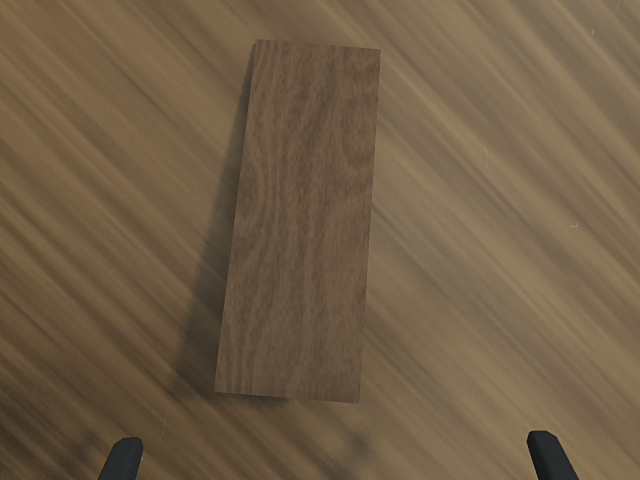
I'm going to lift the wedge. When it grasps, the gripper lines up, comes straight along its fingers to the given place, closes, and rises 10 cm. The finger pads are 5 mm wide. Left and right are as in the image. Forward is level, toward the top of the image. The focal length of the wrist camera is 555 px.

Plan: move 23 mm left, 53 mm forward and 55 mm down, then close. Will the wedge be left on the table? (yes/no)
no
